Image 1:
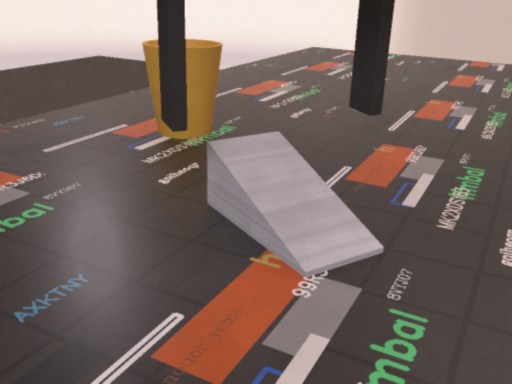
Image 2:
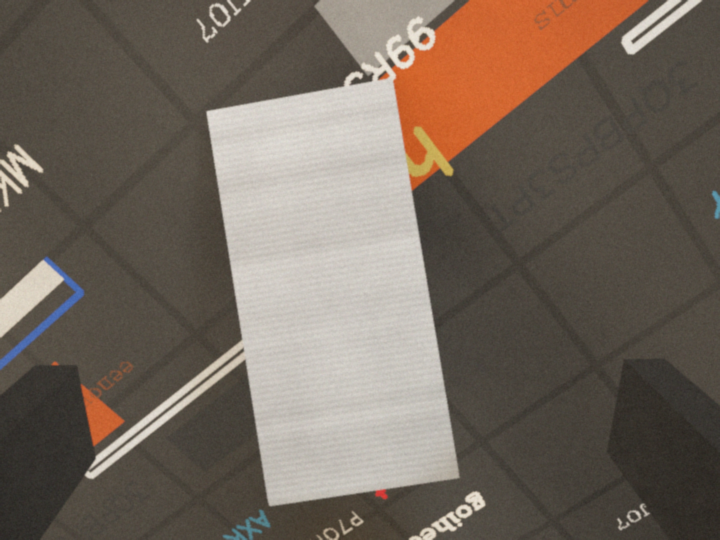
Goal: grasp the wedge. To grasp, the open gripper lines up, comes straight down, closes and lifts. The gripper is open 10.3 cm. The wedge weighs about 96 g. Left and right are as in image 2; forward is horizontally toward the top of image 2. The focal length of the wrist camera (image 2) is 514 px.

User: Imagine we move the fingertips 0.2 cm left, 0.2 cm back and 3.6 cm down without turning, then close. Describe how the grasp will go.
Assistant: It's held firmly, and lifts cleanly.

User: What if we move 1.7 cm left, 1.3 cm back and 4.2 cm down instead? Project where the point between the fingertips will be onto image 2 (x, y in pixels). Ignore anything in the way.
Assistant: (291, 361)

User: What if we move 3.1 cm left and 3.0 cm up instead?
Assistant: (136, 533)

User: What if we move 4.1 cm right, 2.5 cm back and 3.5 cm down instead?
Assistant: (498, 409)
